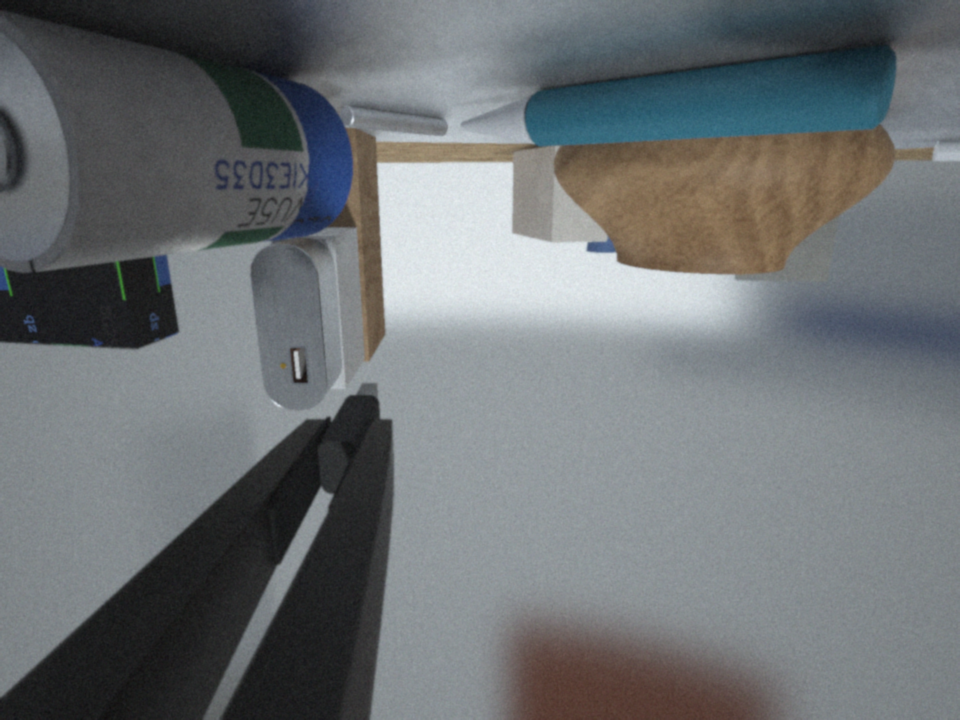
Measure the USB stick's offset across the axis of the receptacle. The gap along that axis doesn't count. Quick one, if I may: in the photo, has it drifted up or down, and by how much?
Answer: Down, 2.0 mm
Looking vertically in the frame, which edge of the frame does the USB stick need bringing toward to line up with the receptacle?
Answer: The top edge
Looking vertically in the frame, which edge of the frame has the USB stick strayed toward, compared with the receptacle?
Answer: The bottom edge
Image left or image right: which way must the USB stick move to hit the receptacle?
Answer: Image left
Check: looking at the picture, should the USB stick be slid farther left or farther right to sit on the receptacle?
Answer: Farther left
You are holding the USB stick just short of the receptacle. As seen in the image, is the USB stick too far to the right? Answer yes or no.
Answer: Yes
